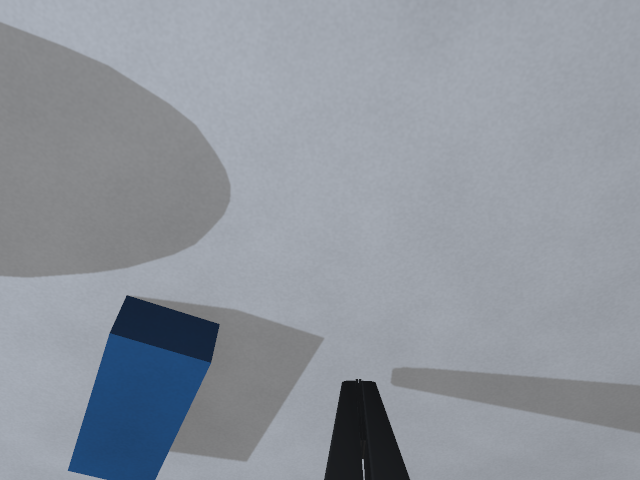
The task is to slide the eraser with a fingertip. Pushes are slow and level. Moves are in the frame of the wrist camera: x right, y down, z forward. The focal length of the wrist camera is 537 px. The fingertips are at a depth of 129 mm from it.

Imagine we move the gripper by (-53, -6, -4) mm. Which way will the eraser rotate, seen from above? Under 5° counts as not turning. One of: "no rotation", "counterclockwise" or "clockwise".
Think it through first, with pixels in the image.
The push goes from (357, 388) to (132, 365).
In the image, it goes mostly left.
The center of mass is at (139, 401).
The push's line passes above the center of mass.
Pushing left, above the center of mass, turns it counterclockwise.
Answer: counterclockwise
